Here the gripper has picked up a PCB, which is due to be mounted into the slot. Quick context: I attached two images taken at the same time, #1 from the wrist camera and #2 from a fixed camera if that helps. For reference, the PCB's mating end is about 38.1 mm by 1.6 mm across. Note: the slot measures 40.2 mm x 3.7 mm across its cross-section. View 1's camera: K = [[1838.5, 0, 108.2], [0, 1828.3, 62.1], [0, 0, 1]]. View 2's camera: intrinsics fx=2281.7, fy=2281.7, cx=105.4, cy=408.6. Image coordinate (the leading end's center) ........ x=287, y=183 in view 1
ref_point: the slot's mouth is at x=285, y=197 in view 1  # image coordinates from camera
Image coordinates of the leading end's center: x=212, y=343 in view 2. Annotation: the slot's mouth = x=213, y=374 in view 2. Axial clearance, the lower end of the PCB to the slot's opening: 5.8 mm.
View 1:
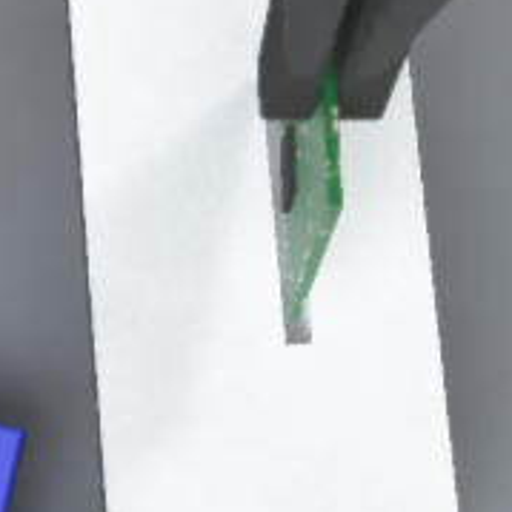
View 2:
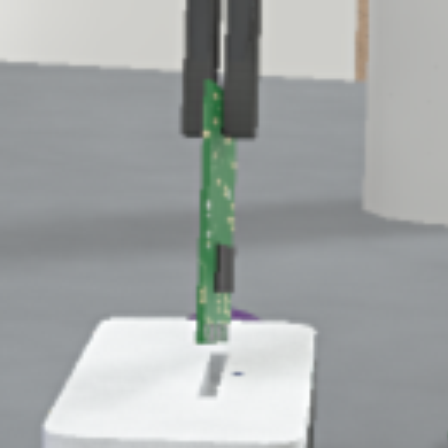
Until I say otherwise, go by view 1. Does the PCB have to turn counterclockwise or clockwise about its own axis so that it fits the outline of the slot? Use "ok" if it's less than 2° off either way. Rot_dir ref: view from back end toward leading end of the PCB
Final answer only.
Counterclockwise
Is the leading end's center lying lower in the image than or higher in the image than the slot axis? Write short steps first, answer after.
Leading end at x=287, y=183, slot at x=285, y=197
Gap along the axis ≈ 5.8 mm
Pushed straight in, it lands at x=282, y=189
Its miss has a component of 8.0 px up in the image
Scale that way ≈ 7.21 px/mm
Offset = 8.0 / 7.21 = 1.1 mm
So: Higher
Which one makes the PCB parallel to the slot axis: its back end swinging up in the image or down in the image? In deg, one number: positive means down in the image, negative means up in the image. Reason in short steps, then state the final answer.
Leading end at x=287, y=183
20 mm back along its center line: x=301, y=132
If it were straight, that would be at x=304, y=162
The difference has a component of 30.7 px up in the image
At about 7.96 px/mm, that's 30.7 / 7.96 = 3.9 mm
Its back end leans asin(3.9 / 20) = 11° that way, so its leading end points down in the image
So: 11
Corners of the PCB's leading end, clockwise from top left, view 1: x=276, y=53, x=288, y=53, x=298, y=321, x=286, y=321
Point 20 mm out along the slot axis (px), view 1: x=301, y=177
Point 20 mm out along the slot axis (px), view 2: x=215, y=273
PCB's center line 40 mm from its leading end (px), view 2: x=220, y=139
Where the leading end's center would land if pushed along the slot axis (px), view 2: x=212, y=372
